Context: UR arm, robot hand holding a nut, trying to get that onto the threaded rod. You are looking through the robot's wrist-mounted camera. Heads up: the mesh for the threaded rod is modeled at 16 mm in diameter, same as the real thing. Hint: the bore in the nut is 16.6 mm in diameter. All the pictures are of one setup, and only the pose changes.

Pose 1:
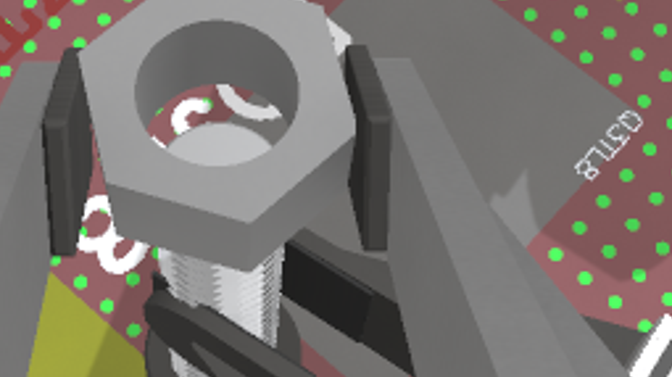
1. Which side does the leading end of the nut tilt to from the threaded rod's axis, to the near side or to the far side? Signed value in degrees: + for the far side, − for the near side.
0
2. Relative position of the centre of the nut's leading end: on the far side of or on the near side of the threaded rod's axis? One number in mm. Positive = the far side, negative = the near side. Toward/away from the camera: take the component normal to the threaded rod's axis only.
0
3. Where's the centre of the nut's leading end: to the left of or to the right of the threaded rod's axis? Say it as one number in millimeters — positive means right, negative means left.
0
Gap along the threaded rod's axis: 8 mm

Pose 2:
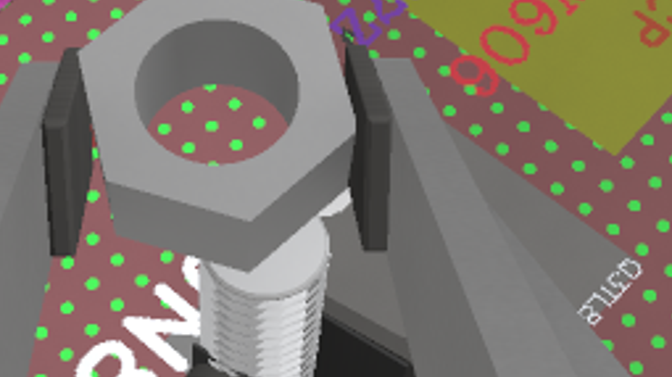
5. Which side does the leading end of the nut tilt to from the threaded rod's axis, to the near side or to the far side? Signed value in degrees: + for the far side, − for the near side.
+8
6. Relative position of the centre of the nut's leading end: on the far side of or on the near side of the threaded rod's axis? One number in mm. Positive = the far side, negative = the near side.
+1
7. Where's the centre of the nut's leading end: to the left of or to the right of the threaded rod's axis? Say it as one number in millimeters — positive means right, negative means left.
-6
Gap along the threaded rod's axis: 17 mm
